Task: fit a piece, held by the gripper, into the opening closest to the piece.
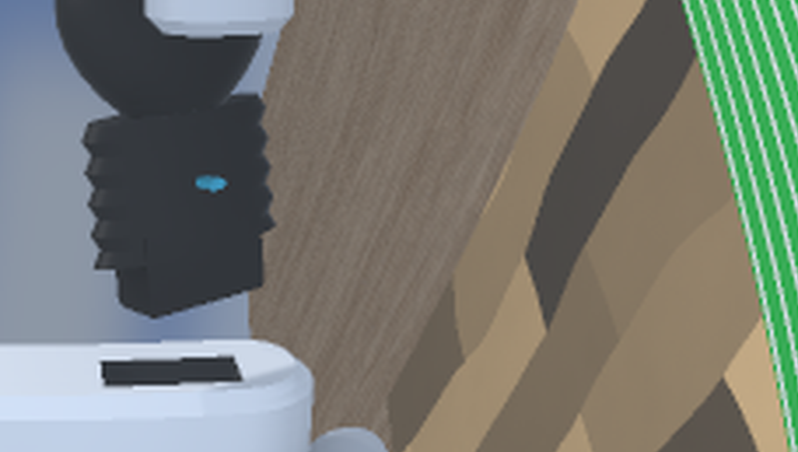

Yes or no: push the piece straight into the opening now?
No. Swing the piece's back end 6° right and 5° towards the camera, pivoting on its leading end. Turn it 27° clockwise, as seen from its back end. Shift the piece 2.2 mm left. Then push it straight in.
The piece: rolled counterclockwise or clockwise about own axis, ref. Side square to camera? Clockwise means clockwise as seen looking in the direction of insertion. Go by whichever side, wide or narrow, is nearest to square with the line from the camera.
Counterclockwise
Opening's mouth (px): (170, 371)
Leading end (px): (192, 297)
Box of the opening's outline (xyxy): [100, 355, 243, 387]
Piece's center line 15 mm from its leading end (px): (181, 168)
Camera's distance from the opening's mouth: 14.2 cm
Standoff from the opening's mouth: 9.1 mm
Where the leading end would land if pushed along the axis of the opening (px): (190, 370)
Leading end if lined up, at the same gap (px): (172, 298)
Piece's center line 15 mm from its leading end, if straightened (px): (195, 169)
